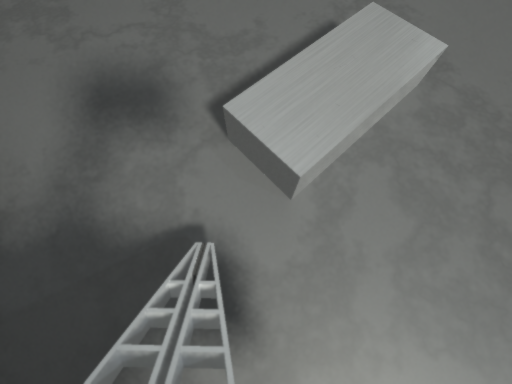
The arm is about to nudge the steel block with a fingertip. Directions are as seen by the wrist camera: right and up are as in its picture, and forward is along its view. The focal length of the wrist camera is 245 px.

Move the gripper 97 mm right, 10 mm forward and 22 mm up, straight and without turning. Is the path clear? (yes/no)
yes

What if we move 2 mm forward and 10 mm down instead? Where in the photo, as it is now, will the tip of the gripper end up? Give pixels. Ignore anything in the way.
(205, 267)

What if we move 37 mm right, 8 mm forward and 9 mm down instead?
(277, 261)
